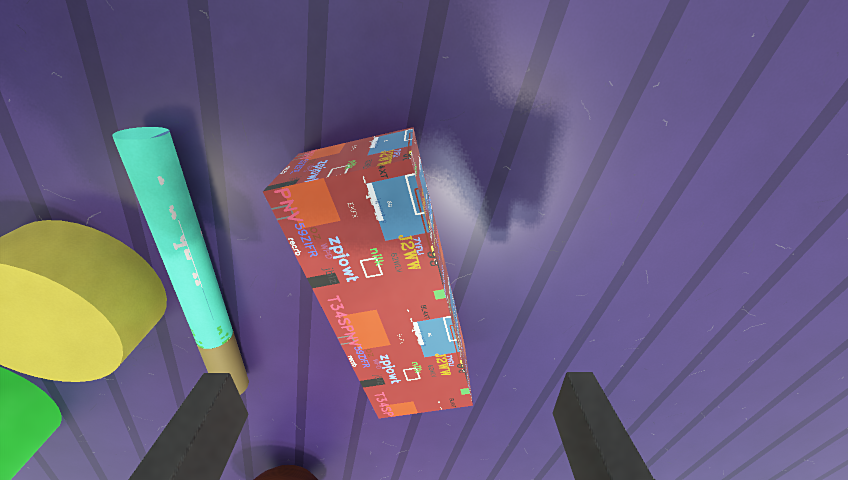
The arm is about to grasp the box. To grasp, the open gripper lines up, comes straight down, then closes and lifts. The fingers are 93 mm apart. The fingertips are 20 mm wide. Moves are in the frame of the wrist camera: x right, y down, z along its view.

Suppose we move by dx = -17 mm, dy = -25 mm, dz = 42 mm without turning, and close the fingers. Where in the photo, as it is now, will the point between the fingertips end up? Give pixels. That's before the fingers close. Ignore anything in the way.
[366, 287]

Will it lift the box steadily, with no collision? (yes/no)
yes

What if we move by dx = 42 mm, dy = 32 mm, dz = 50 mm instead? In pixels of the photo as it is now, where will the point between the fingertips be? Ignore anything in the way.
[504, 417]

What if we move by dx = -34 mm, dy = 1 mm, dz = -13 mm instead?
[263, 421]

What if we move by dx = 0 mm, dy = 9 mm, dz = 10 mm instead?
[402, 408]

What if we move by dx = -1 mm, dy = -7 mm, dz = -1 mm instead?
[395, 372]
